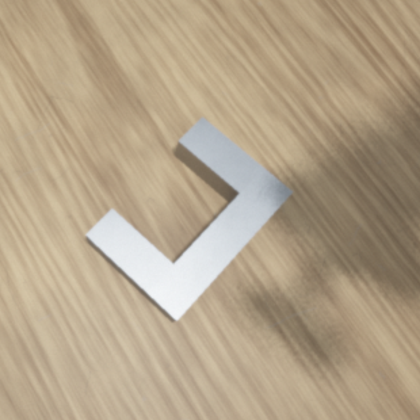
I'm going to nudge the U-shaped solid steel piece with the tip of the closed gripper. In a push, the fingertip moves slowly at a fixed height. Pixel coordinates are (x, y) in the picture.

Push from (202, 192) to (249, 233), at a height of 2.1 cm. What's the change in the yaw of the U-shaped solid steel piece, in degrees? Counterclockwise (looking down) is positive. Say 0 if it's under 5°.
-20
